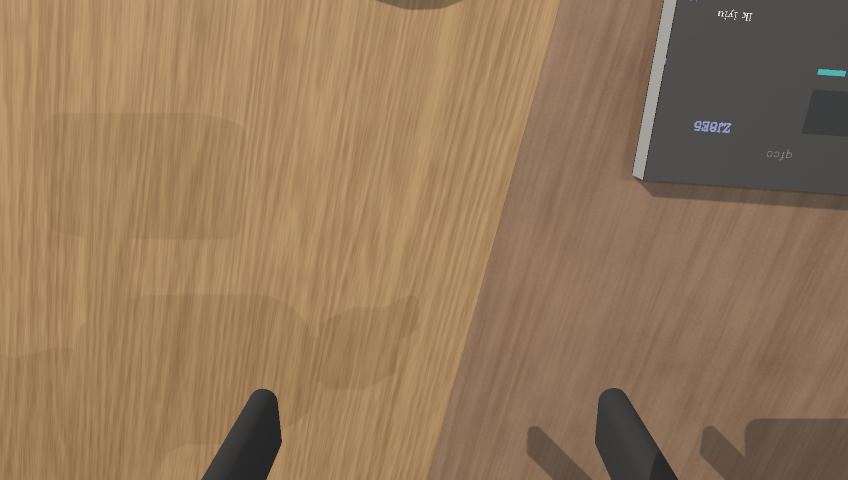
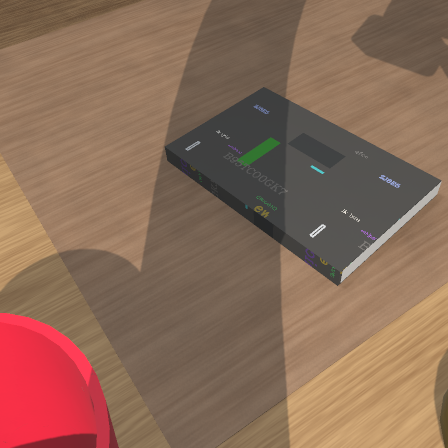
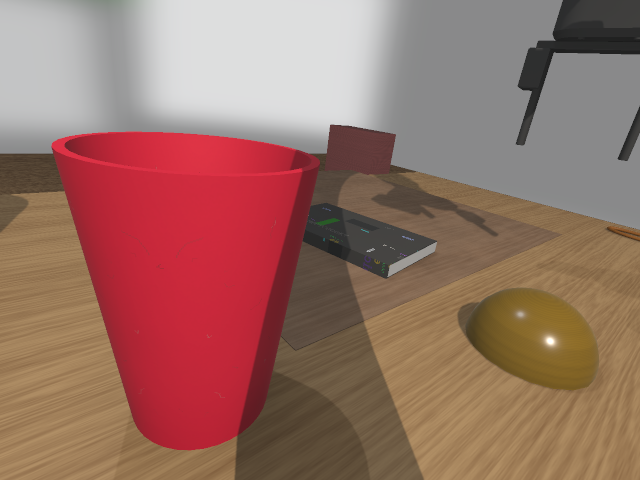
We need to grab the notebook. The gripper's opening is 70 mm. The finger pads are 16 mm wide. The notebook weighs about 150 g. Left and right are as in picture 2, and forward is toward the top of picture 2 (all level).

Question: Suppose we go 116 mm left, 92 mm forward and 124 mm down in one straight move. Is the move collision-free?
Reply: No
